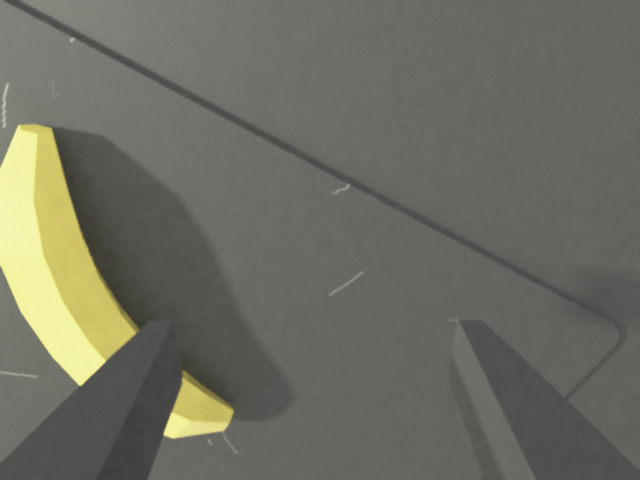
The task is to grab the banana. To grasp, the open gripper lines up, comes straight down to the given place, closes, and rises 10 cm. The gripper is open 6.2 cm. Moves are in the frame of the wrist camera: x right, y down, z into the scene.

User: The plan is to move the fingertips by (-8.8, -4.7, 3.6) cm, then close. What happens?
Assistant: It's held firmly, and lifts cleanly.
